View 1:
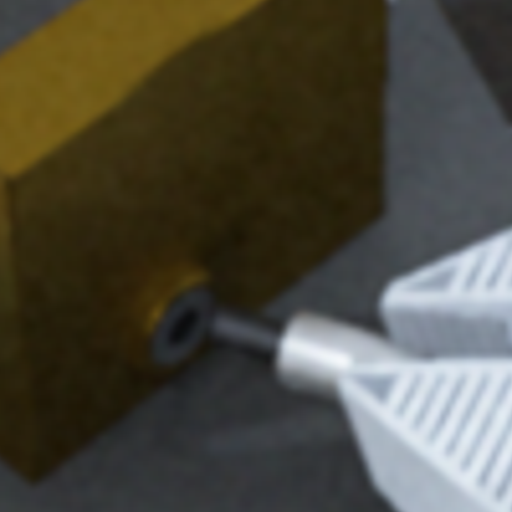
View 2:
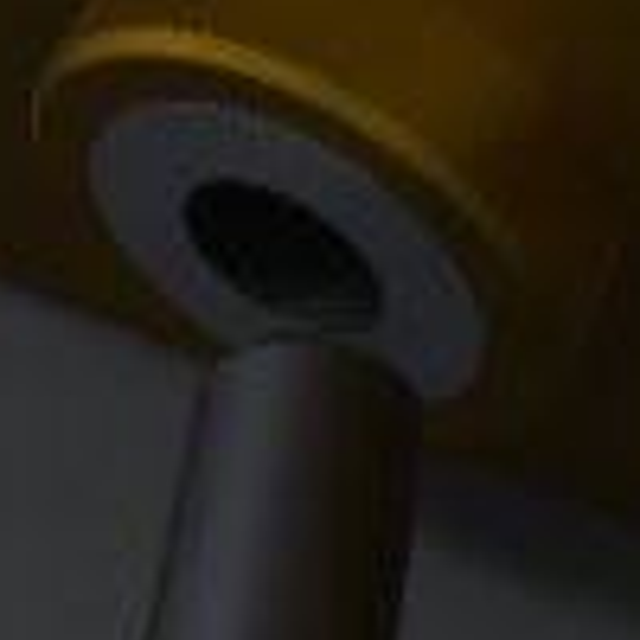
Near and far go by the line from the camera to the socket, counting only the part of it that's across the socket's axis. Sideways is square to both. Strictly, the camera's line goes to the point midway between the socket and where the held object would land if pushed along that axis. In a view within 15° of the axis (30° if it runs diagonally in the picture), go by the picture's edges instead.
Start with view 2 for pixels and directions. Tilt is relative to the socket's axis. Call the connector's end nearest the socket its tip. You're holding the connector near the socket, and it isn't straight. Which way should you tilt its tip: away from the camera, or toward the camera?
toward
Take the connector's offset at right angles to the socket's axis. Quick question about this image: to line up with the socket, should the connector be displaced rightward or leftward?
It should be displaced leftward.
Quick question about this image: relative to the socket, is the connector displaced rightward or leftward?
It's displaced rightward.
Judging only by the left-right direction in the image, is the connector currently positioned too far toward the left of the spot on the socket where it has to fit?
No
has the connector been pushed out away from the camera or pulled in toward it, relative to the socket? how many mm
pulled in toward the camera, 2.0 mm
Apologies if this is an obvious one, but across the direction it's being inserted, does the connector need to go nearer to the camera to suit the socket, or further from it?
further
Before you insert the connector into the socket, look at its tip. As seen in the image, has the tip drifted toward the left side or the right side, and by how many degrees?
The left side, 18 degrees
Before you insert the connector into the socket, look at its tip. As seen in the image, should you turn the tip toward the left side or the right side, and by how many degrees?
The right side, 18 degrees
